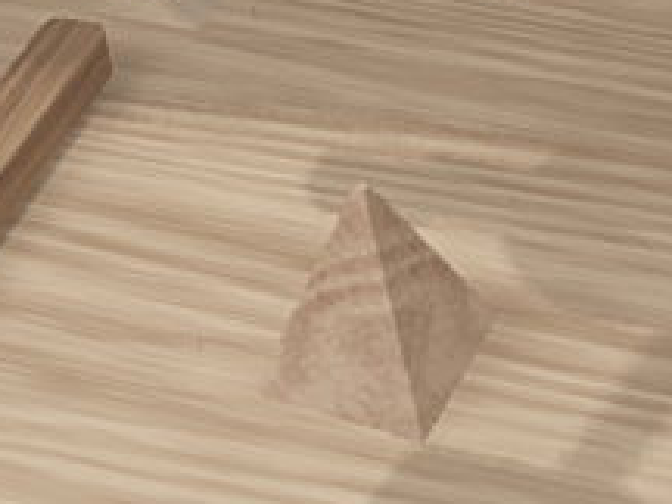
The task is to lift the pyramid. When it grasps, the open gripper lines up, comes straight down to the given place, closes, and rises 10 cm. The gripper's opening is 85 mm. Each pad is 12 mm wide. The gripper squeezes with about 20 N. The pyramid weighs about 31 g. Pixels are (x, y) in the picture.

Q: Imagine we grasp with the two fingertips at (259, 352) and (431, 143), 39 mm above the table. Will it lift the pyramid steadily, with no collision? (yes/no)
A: yes
